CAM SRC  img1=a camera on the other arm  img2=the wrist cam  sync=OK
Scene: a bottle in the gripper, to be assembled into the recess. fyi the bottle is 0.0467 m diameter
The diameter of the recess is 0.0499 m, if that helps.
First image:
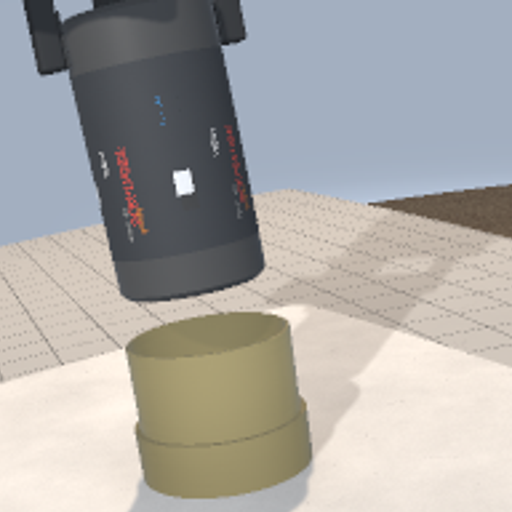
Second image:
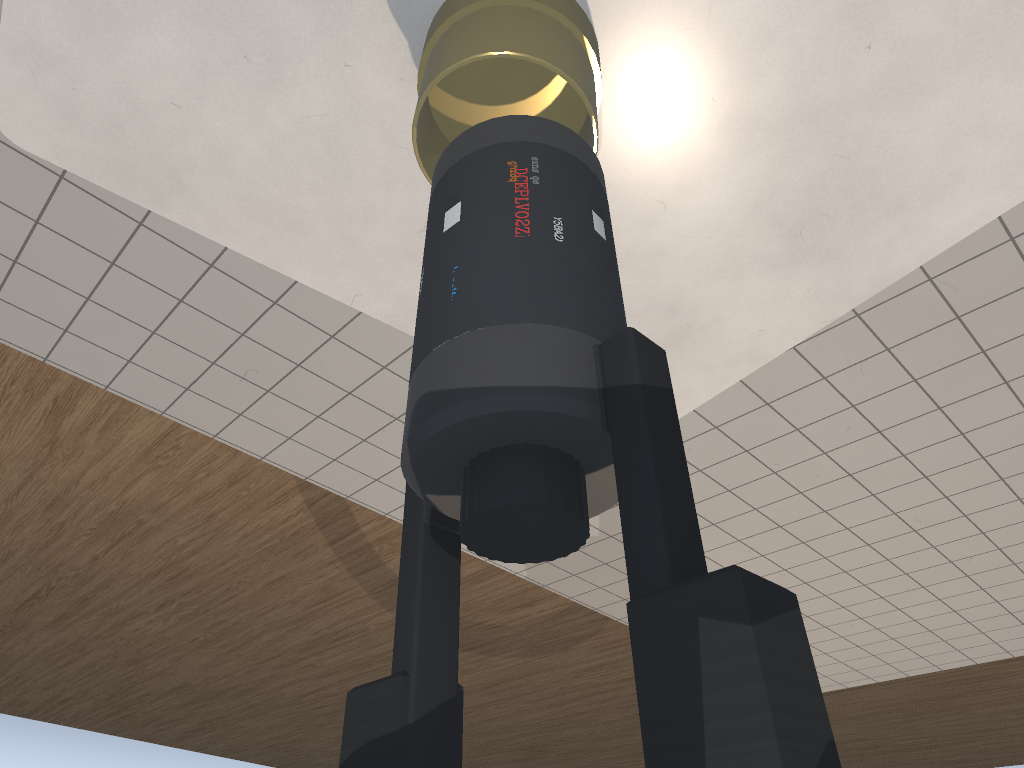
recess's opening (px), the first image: x=206, y=333
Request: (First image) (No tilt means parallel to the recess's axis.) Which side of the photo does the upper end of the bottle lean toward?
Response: The left.
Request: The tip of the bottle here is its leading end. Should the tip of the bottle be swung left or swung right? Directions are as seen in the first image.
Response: It should be swung left.
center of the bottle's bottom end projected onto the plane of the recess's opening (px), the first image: x=201, y=329
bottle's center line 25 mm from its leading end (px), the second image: x=519, y=251
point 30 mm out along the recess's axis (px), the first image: x=191, y=241
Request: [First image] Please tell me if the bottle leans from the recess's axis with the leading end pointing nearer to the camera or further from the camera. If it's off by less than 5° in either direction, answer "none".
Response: none
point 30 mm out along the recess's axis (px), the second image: x=499, y=211
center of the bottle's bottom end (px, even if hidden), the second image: x=518, y=190
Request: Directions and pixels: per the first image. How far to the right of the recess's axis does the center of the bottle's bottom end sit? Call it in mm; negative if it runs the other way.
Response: -1.5
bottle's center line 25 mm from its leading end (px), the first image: x=177, y=208
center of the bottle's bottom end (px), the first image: x=194, y=284
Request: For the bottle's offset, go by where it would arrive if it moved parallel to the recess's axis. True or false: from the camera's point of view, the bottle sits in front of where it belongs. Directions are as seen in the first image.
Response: False
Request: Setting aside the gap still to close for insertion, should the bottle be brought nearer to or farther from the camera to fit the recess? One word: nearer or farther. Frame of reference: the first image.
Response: nearer
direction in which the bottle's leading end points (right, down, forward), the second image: [-0.01, -0.78, 0.63]
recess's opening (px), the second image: x=504, y=145
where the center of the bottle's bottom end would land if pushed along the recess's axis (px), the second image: x=520, y=158
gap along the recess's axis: 15.3 mm
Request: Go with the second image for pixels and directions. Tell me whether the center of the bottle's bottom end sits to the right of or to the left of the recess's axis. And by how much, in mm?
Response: 4.5 mm right
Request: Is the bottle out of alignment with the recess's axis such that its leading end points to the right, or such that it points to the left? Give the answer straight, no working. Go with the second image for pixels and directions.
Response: left
